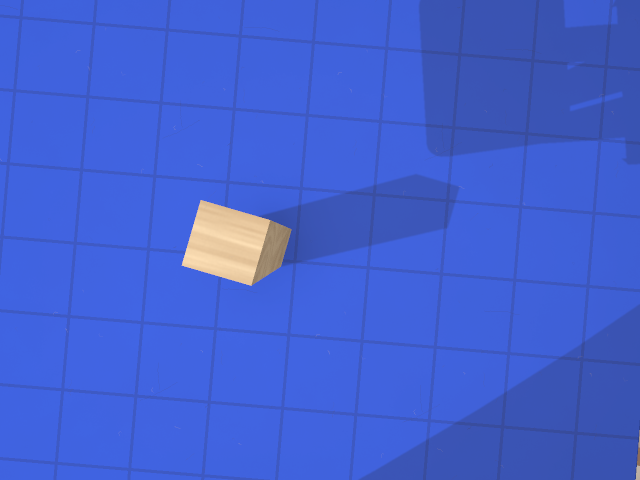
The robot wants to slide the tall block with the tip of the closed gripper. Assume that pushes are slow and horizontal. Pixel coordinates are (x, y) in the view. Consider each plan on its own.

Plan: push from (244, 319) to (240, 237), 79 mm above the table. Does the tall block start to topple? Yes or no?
Yes

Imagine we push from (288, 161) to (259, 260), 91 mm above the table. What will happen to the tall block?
It starts to tip over.
